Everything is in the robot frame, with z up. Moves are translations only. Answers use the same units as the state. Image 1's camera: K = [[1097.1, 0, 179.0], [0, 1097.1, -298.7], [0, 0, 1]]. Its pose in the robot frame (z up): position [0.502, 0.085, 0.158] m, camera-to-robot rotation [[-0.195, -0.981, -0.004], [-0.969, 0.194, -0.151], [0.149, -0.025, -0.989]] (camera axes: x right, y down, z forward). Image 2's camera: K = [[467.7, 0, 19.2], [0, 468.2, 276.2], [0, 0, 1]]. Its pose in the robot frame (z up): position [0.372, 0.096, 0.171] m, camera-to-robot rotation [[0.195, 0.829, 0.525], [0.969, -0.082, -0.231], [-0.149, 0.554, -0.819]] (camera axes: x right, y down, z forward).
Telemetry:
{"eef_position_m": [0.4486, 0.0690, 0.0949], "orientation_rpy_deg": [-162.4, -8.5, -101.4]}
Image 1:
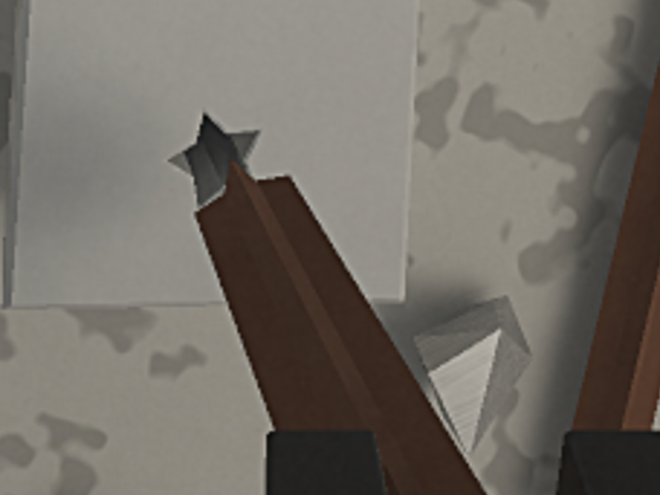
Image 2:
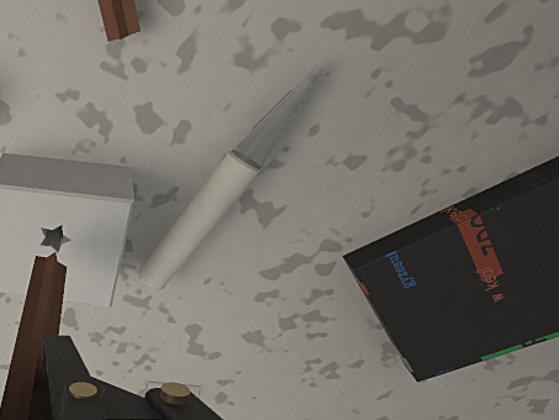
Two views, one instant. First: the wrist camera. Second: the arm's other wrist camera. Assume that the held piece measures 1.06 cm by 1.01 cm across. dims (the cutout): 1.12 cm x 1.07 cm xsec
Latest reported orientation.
[-162.4, -8.5, -101.4]

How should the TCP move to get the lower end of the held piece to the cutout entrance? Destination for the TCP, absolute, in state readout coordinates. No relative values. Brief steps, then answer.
Now at [0.4486, 0.0690, 0.0949]
Move by [-0.0010, 0.0005, -0.0155]
x: 0.4486 - 0.0010 = 0.4476
y: 0.0690 + 0.0005 = 0.0695
z: 0.0949 - 0.0155 = 0.0794
Answer: [0.4476, 0.0695, 0.0794]

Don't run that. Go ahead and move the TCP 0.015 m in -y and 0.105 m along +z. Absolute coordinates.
[0.4486, 0.0540, 0.1999]
